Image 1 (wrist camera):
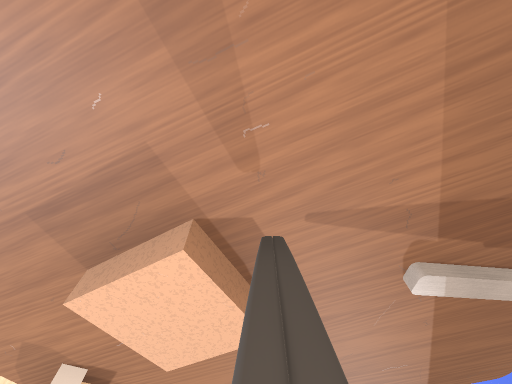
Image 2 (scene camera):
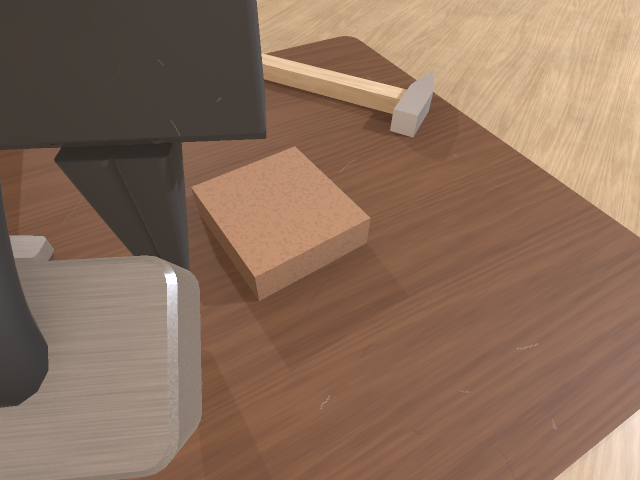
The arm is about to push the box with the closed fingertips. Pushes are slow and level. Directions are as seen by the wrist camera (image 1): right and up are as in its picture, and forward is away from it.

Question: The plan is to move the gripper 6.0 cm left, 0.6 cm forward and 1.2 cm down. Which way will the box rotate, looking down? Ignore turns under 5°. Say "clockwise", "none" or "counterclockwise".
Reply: counterclockwise
